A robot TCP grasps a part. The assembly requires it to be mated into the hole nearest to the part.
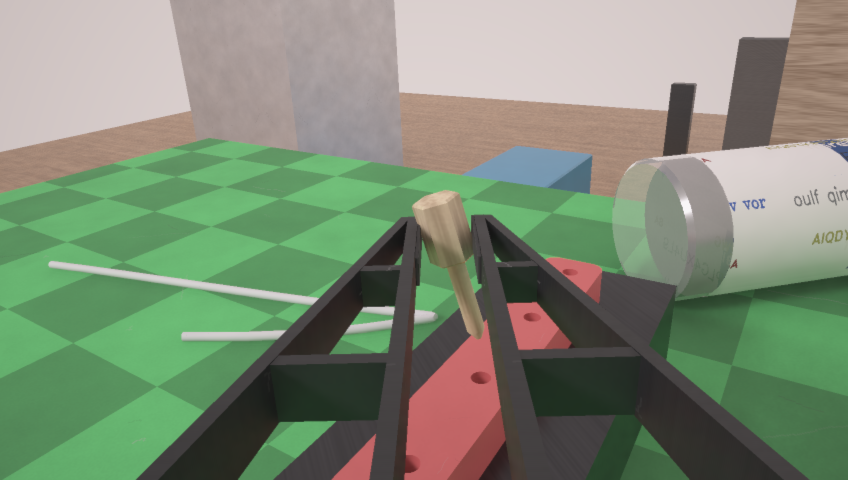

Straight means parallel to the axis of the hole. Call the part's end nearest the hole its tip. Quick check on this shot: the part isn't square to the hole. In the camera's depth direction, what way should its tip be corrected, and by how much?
Away from the camera, 3°
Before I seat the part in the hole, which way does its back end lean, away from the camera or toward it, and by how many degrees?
Away from the camera, by 3 degrees.
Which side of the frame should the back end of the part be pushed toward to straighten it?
Right
